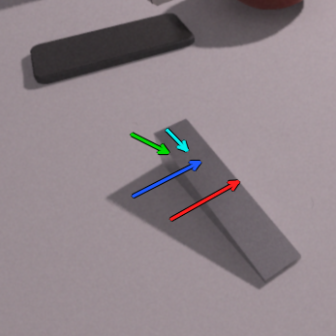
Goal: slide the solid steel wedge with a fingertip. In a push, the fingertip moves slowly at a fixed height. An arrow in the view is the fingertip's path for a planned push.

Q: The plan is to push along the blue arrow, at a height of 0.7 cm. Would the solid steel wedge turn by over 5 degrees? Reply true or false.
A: true

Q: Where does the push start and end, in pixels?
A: From (133, 196) to (199, 162)
